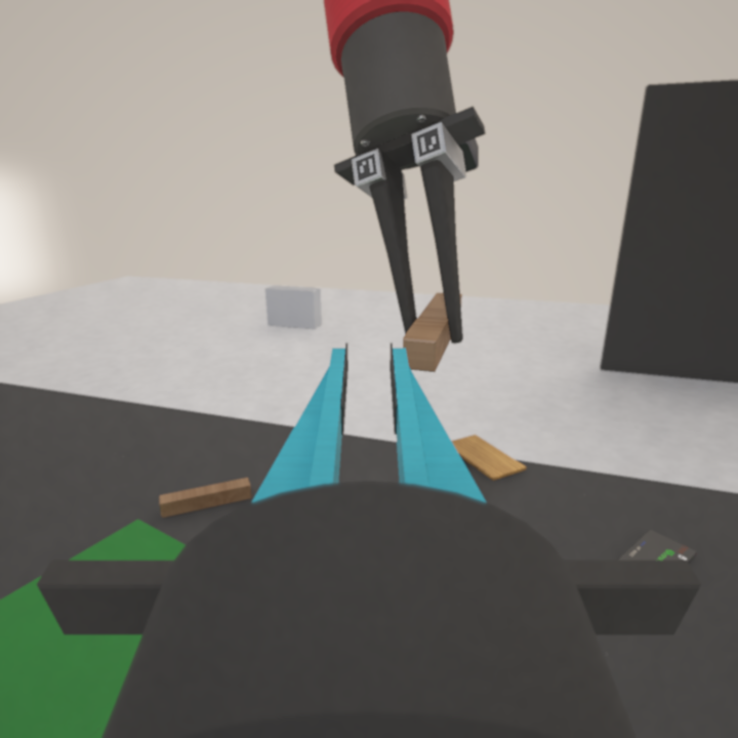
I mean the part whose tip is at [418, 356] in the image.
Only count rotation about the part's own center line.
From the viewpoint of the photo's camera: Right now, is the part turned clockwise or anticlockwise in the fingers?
clockwise
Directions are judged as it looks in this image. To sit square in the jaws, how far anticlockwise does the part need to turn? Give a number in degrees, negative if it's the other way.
+18.4
